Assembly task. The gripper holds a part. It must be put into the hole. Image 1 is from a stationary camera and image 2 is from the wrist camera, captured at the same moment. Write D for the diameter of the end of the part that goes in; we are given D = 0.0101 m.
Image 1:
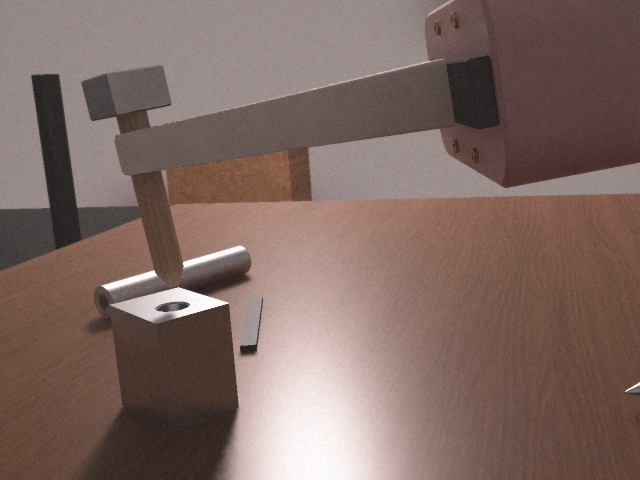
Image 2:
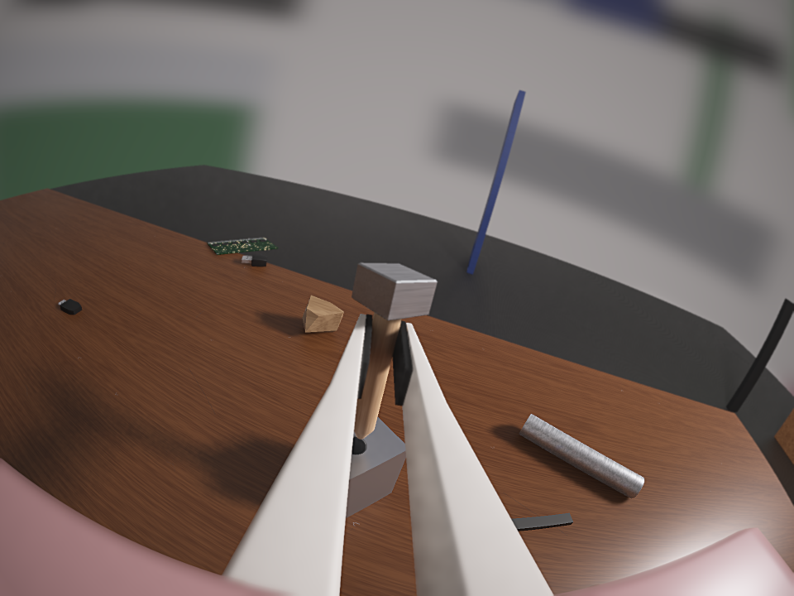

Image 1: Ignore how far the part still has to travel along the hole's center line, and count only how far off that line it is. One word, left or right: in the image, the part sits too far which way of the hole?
right
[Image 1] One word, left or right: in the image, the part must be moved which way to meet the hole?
left
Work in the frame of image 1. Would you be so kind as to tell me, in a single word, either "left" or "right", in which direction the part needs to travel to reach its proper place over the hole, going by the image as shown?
left
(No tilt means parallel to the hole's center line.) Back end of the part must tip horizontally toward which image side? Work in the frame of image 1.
Right
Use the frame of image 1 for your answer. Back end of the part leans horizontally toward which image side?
Left
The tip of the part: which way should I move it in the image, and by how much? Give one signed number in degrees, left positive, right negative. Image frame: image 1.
7°
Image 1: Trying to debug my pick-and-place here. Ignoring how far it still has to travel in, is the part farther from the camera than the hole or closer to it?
Farther
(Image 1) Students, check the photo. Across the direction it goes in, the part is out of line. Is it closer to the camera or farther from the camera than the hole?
Farther
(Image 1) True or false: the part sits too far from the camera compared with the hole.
True
